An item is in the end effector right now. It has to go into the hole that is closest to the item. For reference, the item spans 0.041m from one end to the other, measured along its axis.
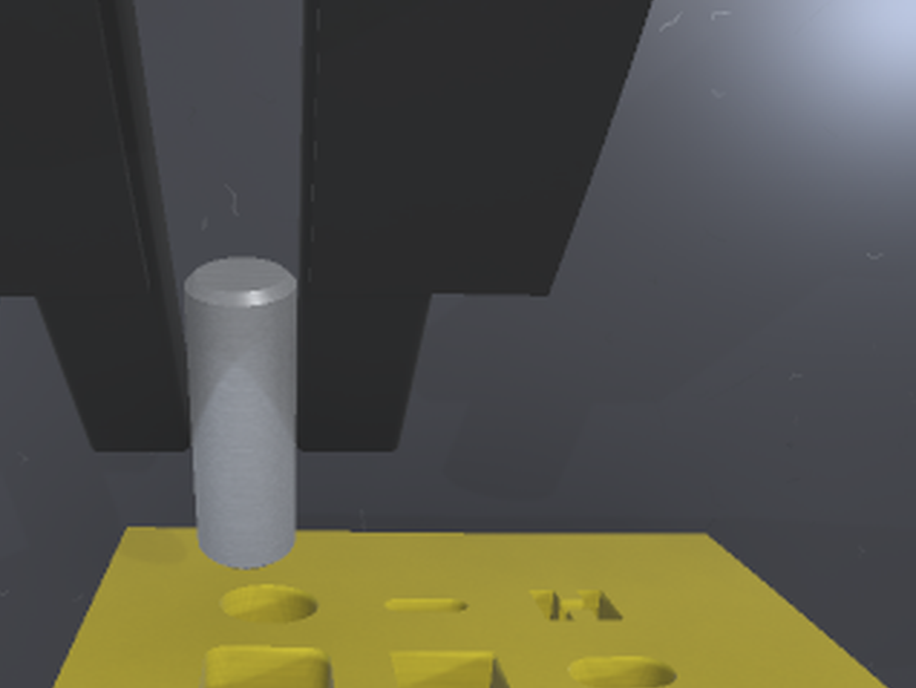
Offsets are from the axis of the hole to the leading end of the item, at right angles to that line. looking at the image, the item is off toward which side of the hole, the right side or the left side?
the left side
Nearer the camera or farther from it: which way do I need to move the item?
Nearer the camera.
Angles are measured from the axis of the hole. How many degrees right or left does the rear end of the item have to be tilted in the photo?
2° right.
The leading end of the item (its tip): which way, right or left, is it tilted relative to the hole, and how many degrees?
Right, 2°
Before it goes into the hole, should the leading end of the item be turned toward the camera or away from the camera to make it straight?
toward
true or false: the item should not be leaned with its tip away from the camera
true
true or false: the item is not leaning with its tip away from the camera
false
